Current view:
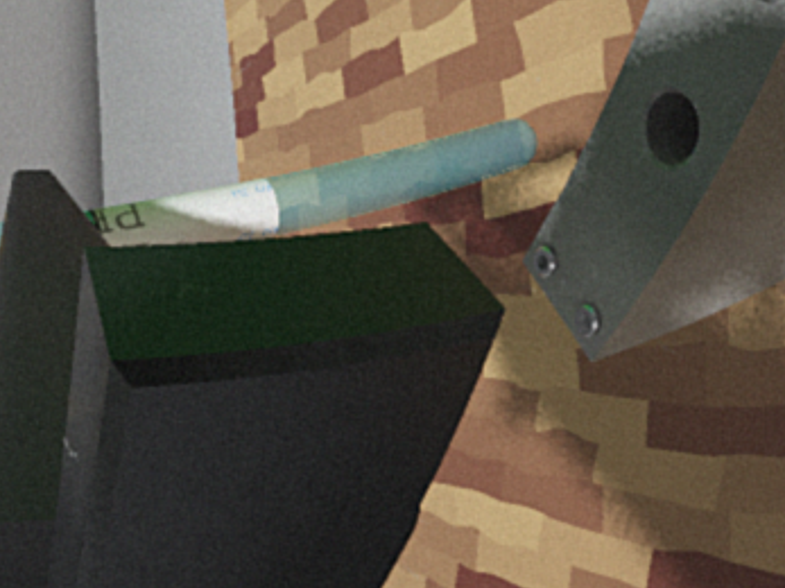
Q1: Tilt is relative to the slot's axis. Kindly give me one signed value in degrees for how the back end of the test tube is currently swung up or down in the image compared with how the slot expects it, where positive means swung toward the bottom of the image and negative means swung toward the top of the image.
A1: +6.8°
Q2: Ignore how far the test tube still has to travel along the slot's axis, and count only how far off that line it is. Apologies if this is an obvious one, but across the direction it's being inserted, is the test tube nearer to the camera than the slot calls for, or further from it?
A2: further
